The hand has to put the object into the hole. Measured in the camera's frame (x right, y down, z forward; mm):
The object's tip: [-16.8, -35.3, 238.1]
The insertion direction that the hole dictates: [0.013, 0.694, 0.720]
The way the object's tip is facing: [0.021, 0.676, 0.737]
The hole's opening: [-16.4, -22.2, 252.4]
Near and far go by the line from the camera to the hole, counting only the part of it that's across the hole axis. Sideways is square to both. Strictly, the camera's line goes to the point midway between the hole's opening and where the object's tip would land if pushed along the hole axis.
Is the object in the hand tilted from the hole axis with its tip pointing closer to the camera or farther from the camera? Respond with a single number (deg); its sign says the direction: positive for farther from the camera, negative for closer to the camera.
1

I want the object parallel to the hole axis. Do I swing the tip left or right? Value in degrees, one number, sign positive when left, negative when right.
1

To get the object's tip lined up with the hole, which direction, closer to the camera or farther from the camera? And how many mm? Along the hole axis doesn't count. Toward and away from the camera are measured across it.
farther, 0.5 mm
